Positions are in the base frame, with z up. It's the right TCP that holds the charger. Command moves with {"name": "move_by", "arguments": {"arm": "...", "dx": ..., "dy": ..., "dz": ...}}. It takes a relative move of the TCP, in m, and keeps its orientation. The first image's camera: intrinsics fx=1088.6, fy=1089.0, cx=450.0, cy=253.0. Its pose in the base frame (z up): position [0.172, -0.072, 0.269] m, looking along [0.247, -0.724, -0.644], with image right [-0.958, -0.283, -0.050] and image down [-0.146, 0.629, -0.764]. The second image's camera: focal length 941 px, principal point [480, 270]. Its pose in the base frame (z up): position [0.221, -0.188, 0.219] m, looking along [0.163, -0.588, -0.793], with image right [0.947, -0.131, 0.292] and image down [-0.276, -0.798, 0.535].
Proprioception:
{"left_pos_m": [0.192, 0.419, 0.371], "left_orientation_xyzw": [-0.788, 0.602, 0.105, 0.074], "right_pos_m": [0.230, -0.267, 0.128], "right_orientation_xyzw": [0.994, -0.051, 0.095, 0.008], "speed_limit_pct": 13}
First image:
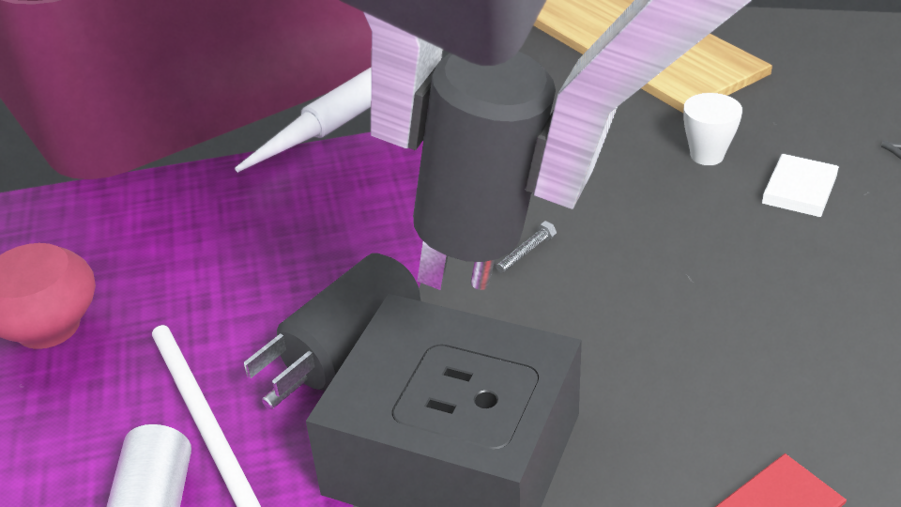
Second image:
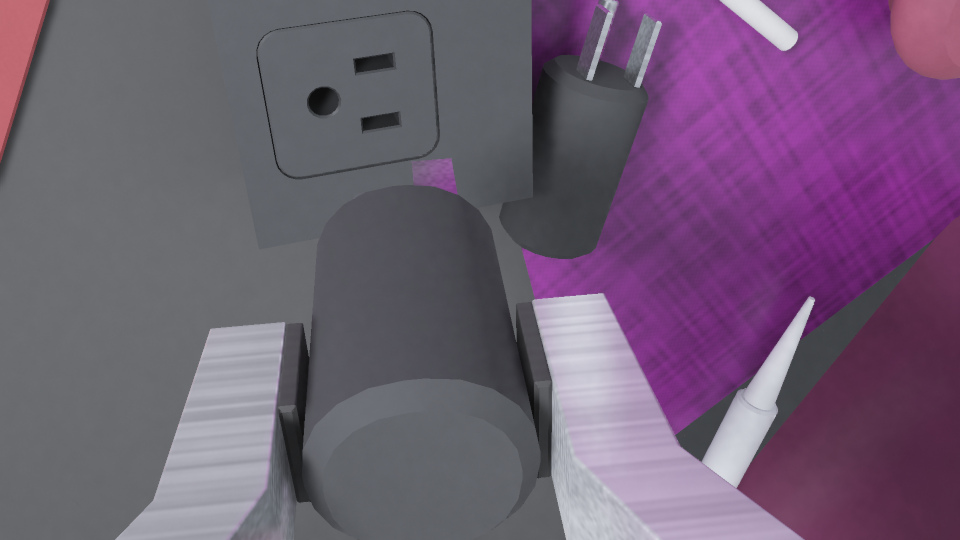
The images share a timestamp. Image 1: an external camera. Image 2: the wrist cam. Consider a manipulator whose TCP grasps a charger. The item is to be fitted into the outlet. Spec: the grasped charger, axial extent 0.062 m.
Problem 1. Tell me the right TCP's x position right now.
0.230 m

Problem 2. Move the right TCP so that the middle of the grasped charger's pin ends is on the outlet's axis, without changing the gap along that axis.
{"name": "move_by", "arguments": {"arm": "right", "dx": 0.000, "dy": -0.001, "dz": 0.000}}
